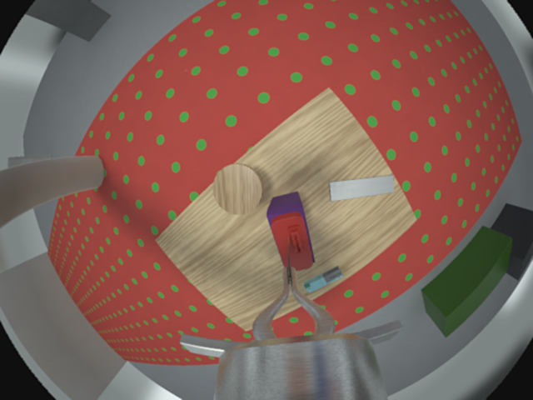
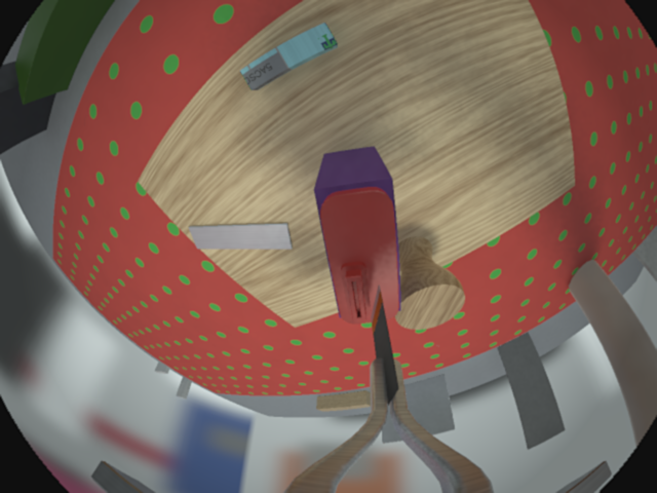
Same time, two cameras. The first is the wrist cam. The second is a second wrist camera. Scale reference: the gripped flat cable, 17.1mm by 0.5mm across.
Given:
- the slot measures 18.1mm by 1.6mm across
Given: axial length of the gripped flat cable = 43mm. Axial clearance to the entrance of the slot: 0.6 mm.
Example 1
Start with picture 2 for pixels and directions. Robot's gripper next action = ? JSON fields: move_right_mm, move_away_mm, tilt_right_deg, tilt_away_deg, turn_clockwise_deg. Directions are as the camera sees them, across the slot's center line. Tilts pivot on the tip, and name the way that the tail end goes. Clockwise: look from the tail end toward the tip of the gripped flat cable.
{"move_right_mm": -7.1, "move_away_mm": -1.1, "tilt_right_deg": -2, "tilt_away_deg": -3, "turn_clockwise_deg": -14}
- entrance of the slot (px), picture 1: (297, 243)
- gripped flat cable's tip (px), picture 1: (288, 244)
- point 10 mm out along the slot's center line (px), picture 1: (298, 251)
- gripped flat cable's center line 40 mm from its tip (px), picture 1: (289, 281)
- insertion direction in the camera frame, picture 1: [0.02, -0.36, 0.93]
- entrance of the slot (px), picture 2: (356, 300)
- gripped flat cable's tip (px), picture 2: (375, 302)
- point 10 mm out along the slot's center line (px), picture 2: (357, 317)
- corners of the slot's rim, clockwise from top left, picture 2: (351, 281), (356, 281), (361, 317), (357, 317)
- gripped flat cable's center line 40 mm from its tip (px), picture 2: (388, 394)
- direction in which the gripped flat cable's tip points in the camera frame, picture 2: [0.04, -0.39, 0.92]
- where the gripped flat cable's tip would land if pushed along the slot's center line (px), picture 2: (374, 301)
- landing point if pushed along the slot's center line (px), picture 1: (288, 244)
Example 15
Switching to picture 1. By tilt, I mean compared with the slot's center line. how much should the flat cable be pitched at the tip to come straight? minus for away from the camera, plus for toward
+3°
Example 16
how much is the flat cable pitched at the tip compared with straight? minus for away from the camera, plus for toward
-3°
